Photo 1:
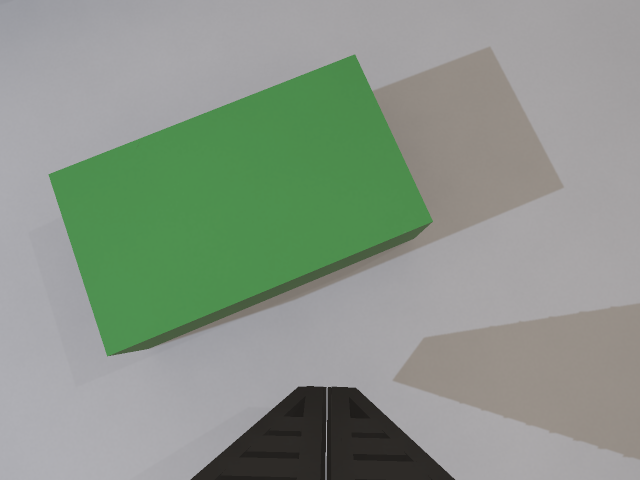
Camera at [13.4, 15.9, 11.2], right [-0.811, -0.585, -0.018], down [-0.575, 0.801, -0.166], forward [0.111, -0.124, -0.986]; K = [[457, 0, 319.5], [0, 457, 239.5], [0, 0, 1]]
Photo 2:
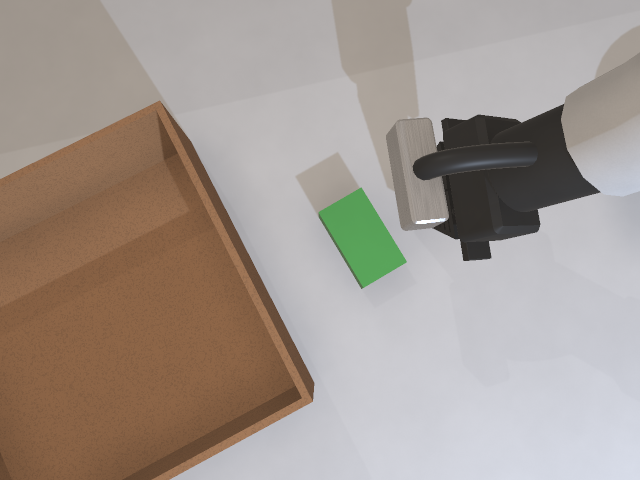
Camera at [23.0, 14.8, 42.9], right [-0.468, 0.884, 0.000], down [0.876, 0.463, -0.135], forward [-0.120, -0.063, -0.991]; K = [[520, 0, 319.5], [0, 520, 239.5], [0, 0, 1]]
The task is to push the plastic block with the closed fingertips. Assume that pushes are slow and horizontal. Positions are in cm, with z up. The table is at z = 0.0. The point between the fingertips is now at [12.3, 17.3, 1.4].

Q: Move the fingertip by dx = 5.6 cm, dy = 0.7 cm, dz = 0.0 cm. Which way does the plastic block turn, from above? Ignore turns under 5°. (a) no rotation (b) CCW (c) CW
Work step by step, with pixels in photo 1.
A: The push goes from [327, 404] to [99, 270].
In photo 1, it goes mostly left.
The center of mass is at [246, 209]. Projected to the push's height, it's at [243, 205].
The push's line passes below the center of mass.
Pushing left, below the center of mass, turns it clockwise.
Answer: c
